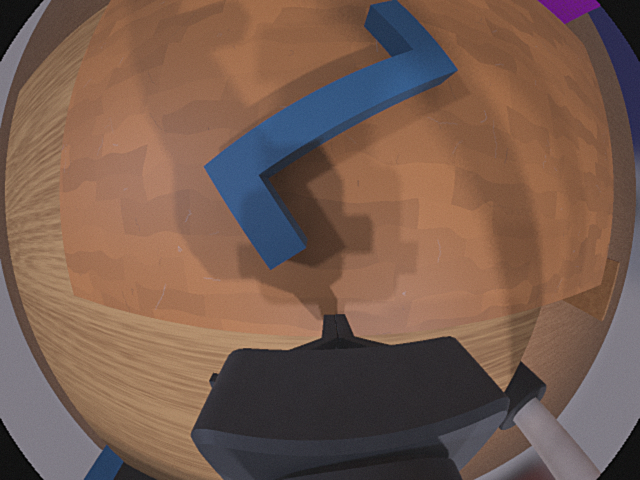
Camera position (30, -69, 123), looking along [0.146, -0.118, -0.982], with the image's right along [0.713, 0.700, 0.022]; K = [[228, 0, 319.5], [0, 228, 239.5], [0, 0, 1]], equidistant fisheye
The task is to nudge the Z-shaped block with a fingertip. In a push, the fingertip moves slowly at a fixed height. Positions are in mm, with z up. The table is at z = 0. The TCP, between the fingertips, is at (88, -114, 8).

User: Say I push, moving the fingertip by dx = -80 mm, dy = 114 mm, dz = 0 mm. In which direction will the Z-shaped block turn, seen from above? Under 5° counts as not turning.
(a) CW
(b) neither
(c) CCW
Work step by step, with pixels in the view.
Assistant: The push goes from (334, 324) to (377, 83).
In the view, it goes mostly up.
The center of mass is at (341, 106).
The push's line passes right of the center of mass.
Pushing up, right of the center of mass, turns it counterclockwise.
Answer: c
